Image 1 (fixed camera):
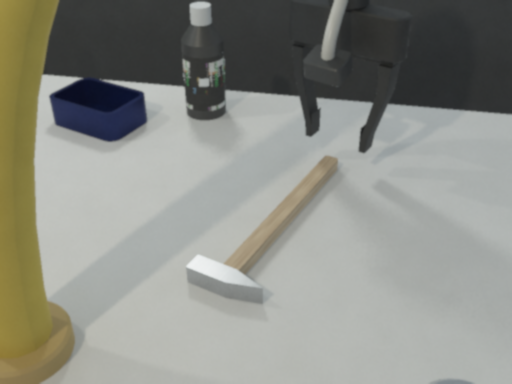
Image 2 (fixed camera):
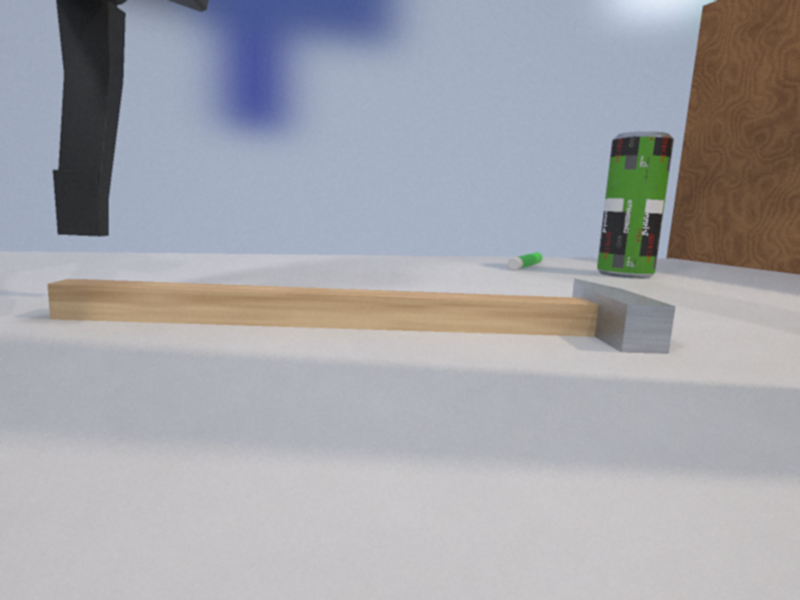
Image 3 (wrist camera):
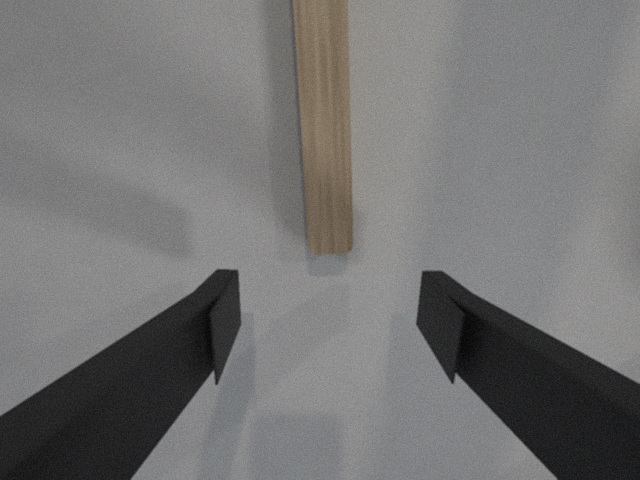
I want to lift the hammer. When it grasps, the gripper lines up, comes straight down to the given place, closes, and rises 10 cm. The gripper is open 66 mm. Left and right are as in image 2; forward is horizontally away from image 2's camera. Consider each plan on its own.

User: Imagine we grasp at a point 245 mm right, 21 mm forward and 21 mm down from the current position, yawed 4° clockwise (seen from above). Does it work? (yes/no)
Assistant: yes

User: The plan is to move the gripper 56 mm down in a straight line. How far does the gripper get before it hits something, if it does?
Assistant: About 34 mm

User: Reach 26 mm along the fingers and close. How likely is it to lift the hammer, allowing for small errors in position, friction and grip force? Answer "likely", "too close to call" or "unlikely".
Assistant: unlikely

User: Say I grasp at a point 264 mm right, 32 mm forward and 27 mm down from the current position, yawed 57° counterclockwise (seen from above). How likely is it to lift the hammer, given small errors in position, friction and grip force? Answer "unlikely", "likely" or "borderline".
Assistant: likely

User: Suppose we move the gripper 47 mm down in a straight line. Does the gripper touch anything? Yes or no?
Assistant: Yes

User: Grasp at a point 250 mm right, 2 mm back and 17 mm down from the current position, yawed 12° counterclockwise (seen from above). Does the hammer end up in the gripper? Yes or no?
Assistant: No
